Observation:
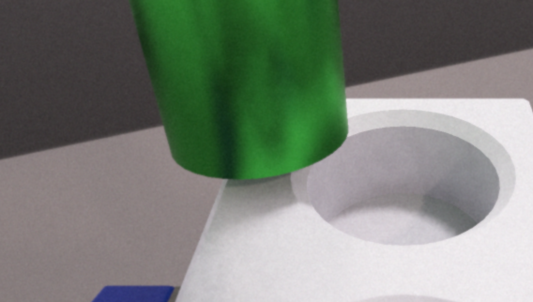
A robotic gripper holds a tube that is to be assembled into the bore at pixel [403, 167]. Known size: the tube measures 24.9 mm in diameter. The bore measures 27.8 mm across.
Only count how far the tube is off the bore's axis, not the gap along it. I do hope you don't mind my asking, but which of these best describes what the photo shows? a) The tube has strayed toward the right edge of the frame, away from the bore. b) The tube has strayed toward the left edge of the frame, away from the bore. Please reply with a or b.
b

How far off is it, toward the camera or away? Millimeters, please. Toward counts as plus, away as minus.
-6 mm

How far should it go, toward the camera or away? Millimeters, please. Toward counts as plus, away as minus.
+6 mm

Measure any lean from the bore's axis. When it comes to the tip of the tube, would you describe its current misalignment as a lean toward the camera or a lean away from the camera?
Toward

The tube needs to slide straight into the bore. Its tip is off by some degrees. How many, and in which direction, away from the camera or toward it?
6.7 degrees, toward the camera.
